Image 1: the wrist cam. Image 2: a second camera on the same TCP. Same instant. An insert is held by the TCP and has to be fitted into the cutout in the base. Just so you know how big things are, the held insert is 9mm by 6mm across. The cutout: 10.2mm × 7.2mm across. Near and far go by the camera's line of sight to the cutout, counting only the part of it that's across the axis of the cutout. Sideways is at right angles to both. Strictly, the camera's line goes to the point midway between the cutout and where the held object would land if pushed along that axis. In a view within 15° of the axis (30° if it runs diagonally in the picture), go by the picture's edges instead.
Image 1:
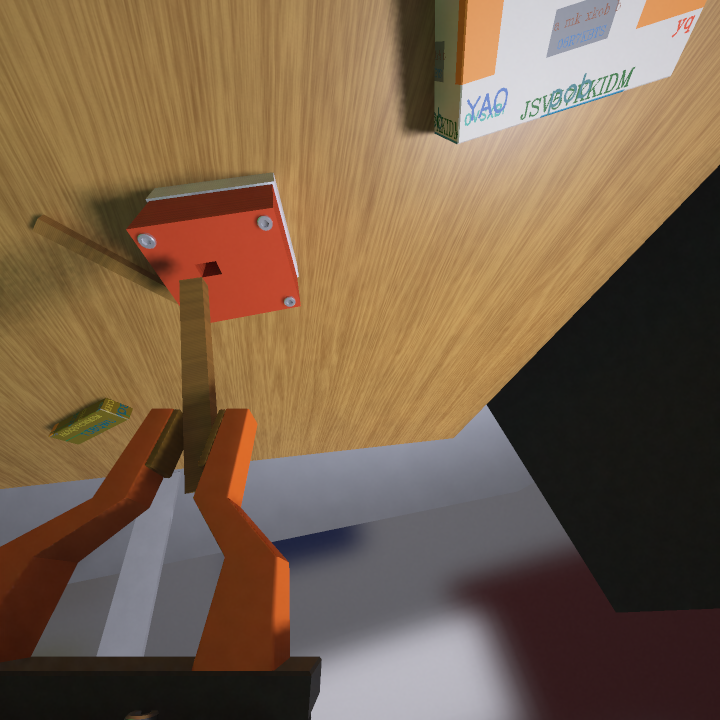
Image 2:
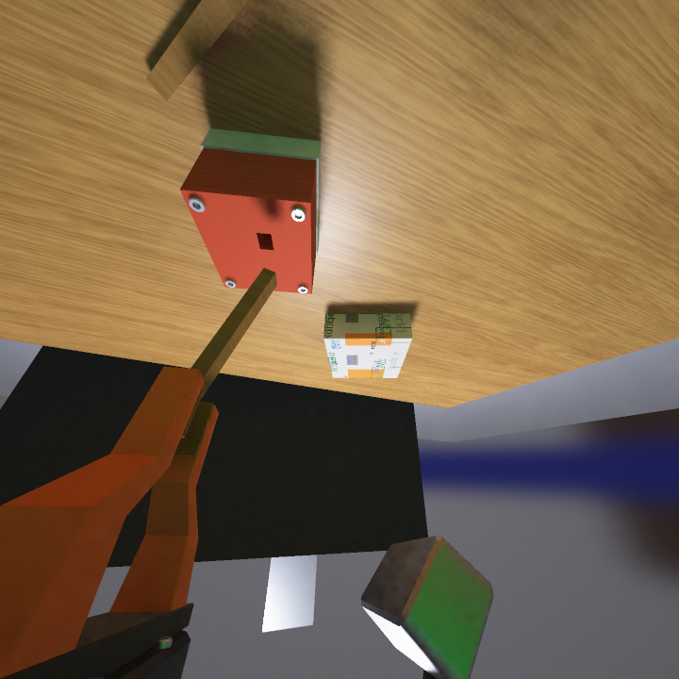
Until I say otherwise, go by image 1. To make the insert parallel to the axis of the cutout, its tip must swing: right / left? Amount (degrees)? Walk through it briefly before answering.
Tip at (194, 283)
50 mm back along its center line: (199, 391)
If it were straight, that would be at (165, 370)
The difference has a component of 39.8 px right
At about 3.44 px/mm, that's 39.8 / 3.44 = 11.6 mm
Its tail end leans asin(11.6 / 50) = 13° that way, so its tip points left
So: Right, 13°
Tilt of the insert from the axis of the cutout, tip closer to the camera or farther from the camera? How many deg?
Closer, 15°
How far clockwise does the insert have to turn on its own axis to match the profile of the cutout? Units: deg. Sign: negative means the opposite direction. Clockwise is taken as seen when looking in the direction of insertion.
-4
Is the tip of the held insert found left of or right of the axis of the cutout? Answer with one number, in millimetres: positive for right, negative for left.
-4.0
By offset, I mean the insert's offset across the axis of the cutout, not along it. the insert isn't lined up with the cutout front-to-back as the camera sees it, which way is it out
forward, toward the camera
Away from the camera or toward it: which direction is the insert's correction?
Away from the camera.
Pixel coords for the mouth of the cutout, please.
(208, 269)
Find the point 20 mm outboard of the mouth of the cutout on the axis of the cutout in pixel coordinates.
(202, 291)
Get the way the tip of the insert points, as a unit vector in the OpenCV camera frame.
[-0.26, -0.90, 0.35]
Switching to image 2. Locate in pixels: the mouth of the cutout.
(265, 241)
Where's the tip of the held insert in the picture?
(270, 276)
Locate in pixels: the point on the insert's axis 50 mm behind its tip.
(207, 367)
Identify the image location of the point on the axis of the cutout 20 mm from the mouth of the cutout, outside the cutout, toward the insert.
(258, 270)
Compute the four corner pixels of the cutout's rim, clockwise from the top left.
(256, 232), (271, 234), (273, 250), (260, 249)
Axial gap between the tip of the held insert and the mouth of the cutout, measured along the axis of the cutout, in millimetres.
22.9 mm
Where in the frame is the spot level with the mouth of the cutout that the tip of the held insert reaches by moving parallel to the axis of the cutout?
(278, 242)
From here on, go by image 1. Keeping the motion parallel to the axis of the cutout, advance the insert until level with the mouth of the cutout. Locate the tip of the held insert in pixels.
(202, 257)
